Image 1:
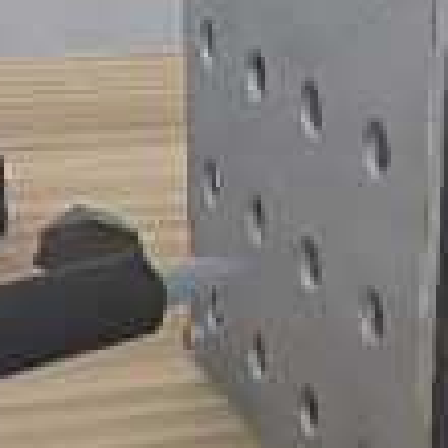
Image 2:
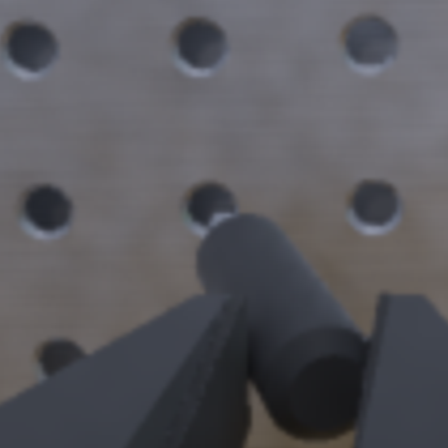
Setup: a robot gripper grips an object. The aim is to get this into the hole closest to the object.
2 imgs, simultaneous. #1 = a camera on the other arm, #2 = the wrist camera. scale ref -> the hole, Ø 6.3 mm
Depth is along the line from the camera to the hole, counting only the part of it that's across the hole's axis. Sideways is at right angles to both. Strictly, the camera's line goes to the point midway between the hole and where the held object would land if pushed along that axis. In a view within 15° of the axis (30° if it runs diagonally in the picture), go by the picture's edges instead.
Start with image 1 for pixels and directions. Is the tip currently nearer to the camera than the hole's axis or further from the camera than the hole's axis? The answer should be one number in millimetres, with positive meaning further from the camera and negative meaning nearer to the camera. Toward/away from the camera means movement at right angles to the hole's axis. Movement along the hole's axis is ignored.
-3.4
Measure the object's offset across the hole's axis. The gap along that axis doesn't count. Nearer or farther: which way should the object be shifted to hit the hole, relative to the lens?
Farther
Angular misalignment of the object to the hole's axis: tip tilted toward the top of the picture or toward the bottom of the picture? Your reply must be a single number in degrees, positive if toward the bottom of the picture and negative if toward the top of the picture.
-7
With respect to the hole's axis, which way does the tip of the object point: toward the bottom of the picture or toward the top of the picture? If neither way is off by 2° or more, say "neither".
Up
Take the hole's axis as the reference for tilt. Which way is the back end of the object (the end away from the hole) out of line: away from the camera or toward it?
Toward it
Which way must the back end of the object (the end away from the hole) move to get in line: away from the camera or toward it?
Away from the camera
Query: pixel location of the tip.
(245, 264)
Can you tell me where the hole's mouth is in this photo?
(309, 264)
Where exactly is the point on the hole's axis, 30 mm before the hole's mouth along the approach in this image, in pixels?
(102, 288)
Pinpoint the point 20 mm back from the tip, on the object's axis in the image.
(126, 297)
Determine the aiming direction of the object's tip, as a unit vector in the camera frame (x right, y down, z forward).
[0.74, -0.27, 0.62]
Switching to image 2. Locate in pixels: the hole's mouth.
(209, 209)
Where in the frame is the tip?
(216, 217)
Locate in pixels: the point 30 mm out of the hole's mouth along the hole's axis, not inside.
(163, 284)
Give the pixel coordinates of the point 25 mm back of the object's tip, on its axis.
(256, 279)
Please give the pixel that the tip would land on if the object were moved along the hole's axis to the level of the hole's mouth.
(230, 194)
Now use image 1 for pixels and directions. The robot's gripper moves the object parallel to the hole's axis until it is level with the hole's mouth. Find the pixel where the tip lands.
(316, 256)
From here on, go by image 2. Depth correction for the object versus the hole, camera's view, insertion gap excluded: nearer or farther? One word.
farther
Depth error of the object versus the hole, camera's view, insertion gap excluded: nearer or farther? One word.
nearer
